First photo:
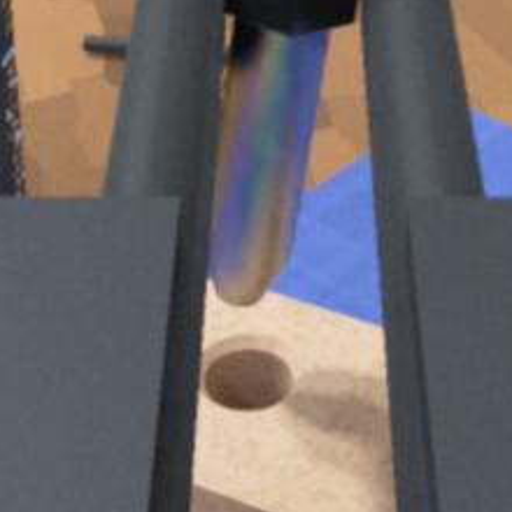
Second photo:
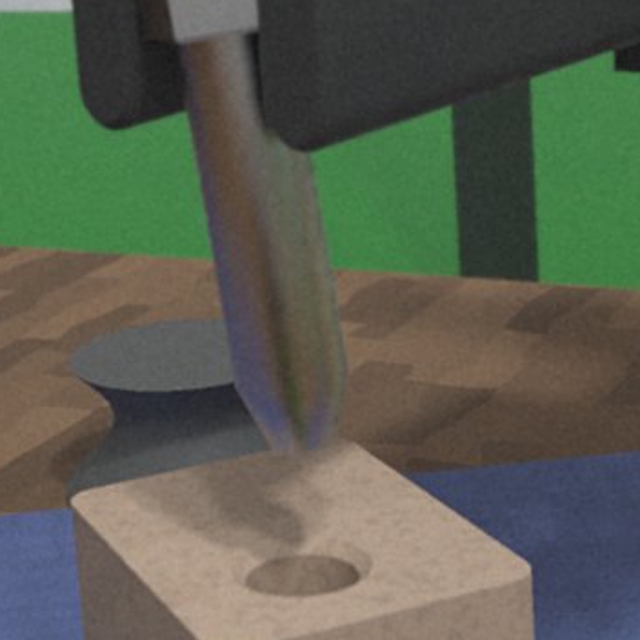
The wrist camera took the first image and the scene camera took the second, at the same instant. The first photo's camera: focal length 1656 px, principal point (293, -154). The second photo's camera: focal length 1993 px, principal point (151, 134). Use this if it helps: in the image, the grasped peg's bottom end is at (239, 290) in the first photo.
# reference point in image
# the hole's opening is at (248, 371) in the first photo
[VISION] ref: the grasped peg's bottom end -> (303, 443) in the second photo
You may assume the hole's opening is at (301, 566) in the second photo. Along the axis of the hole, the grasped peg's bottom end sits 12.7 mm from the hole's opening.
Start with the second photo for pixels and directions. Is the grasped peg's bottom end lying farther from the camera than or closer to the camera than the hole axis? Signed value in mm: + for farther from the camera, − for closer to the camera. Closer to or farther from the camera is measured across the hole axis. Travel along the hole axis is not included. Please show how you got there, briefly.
The second photo: tip at (303, 443), hole at (301, 566)
The first photo: tip at (239, 290), hole at (248, 371)
Let g be the gap along the axis, d the offset away from the second photo's camera, and s the offset to the right in the second photo
s ≈ 1.0 mm
In the second photo it looks 11.5 mm out along the axis: 0.91 g + 0.41 d = 11.5
In the first photo it looks 9.4 mm out along the axis: 0.75 g - 0.52 d - 0.41 s = 9.4
Solving: g = 12.8 mm, d = -0.4 mm
=> -0.4

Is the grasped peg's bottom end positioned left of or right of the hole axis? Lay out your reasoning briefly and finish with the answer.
Tip at (303, 443), hole at (301, 566)
Gap along the axis ≈ 12.7 mm
Pushed straight in, it lands at (311, 566)
Its miss has a component of 10.0 px right
Scale that way ≈ 10.21 px/mm
Offset = 10.0 / 10.21 = 1.0 mm
=> Right

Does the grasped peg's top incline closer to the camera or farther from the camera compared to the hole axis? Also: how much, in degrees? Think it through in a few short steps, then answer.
If it were straight, the grasped peg would be seen about 69° from end-on
It's seen about 75° from end-on
Its top leans 75 - 69 = 6° farther from the camera, so its tip points closer to the camera
=> Farther, 6°

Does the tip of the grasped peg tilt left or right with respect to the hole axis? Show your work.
Tip at (303, 443)
30 mm back along its center line: (250, 139)
If it were straight, that would be at (282, 140)
The difference has a component of 31.8 px left
At about 10.61 px/mm, that's 31.8 / 10.61 = 3.0 mm
Its top leans asin(3.0 / 30) = 6° that way, so its tip points right
=> Right
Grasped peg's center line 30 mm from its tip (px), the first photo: (273, 81)
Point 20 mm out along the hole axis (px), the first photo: (246, 239)
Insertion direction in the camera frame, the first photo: [0.00, 0.92, 0.40]
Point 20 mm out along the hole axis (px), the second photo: (288, 371)
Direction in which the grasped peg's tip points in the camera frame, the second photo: [0.18, 0.98, 0.10]
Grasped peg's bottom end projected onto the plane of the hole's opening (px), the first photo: (240, 373)
